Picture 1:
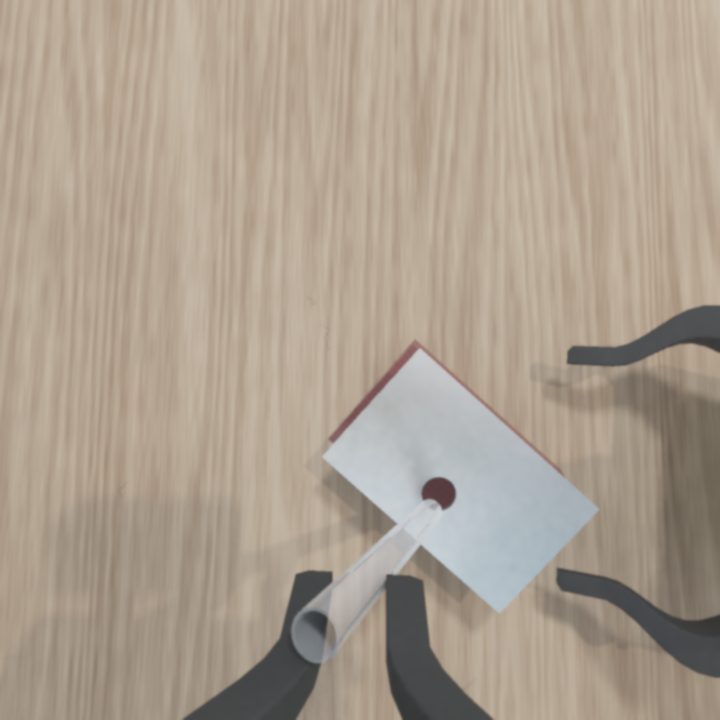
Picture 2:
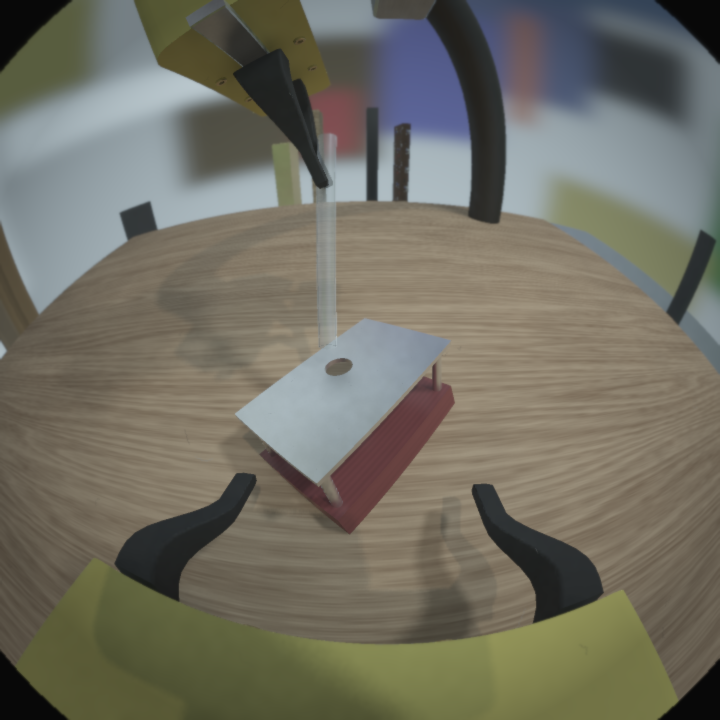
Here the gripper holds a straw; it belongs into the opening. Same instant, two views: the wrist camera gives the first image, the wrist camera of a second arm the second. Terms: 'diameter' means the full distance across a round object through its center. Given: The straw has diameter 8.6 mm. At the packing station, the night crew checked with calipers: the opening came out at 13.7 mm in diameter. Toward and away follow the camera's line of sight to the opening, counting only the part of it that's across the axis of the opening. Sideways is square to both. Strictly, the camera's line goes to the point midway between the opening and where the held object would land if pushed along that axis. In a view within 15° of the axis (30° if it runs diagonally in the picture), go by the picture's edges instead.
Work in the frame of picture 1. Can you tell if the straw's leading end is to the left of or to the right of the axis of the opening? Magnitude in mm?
5.4 mm left
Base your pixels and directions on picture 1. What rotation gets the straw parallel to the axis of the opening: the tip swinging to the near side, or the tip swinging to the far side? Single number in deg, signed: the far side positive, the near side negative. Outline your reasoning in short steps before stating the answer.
Tip at (430, 511)
50 mm back along its center line: (394, 549)
If it were straight, that would be at (454, 585)
The difference has a component of 48.1 px to the near side
At about 3.7 px/mm, that's 48.1 / 3.7 = 13.0 mm
Its rear end leans asin(13.0 / 50) = 15° that way, so its tip points to the far side
So: -15
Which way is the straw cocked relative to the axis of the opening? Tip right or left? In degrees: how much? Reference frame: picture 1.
13° right
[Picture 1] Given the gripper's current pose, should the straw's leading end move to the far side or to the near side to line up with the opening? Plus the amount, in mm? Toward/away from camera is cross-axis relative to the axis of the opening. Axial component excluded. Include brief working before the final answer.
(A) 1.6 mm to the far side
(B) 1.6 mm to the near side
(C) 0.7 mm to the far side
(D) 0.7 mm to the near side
Picture 1: tip at (430, 511), opening at (438, 494)
Picture 2: tip at (327, 346), opening at (338, 366)
Let g be the gap along the axis, d the offset away from picture 1's camera, and s the offset to the right in picture 1
s ≈ -5.4 mm
In picture 1 it looks 4.5 mm out along the axis: 0.36 g + 0.93 d + 0.04 s = 4.5
In picture 2 it looks 10.2 mm out along the axis: 0.82 g - 0.1 d - 0.57 s = 10.2
Solving: g = 8.9 mm, d = 1.6 mm
So: B
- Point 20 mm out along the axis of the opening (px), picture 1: (447, 514)
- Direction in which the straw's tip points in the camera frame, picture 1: [0.33, 0.10, 0.94]
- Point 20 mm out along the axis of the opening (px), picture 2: (329, 330)
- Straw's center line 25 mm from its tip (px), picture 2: (326, 293)
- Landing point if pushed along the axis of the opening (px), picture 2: (332, 362)
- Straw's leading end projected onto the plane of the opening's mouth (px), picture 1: (427, 502)
